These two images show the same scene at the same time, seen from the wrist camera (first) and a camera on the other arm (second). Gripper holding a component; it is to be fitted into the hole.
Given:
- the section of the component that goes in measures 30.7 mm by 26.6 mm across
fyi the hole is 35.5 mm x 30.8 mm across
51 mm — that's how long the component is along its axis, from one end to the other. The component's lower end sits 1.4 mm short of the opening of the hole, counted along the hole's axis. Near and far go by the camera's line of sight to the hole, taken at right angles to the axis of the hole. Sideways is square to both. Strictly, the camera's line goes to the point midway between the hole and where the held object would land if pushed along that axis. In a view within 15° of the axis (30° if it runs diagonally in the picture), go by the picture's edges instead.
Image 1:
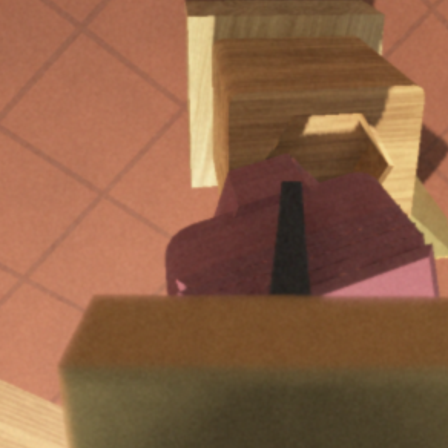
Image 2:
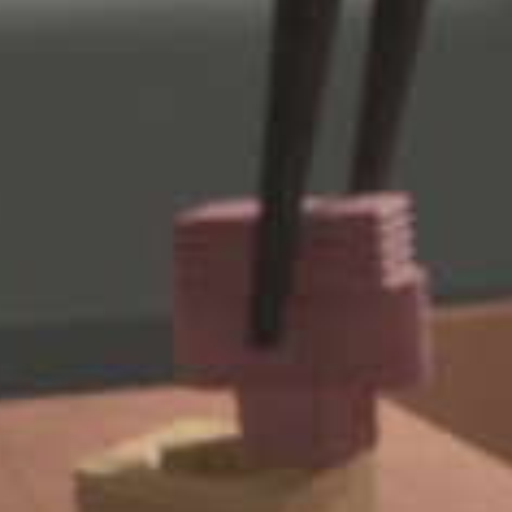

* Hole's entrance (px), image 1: [326, 171]
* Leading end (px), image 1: [268, 205]
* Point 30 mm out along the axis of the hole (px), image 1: [365, 240]
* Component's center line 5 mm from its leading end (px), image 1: [272, 215]
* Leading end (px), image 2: [308, 447]
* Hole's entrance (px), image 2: [227, 455]
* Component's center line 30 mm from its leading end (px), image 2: [298, 307]
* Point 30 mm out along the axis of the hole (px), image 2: [222, 315]
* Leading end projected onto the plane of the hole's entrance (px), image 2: [308, 454]
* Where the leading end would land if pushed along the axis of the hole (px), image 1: [267, 202]

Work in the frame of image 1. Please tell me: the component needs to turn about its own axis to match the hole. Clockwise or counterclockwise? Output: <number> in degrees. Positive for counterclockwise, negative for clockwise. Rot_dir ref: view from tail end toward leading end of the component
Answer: -13

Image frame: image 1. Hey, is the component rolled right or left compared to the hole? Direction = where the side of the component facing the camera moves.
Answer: Left

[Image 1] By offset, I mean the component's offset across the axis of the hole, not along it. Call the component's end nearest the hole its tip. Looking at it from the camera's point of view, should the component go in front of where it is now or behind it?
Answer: front

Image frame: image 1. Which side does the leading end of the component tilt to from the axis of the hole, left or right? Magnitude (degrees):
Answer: Left, 2°
